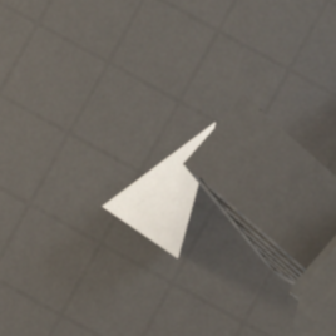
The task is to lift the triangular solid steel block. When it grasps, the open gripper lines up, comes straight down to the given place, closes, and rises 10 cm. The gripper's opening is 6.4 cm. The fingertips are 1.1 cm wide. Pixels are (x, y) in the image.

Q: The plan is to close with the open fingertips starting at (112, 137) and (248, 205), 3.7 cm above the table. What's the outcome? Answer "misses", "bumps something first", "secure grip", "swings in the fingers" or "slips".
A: secure grip
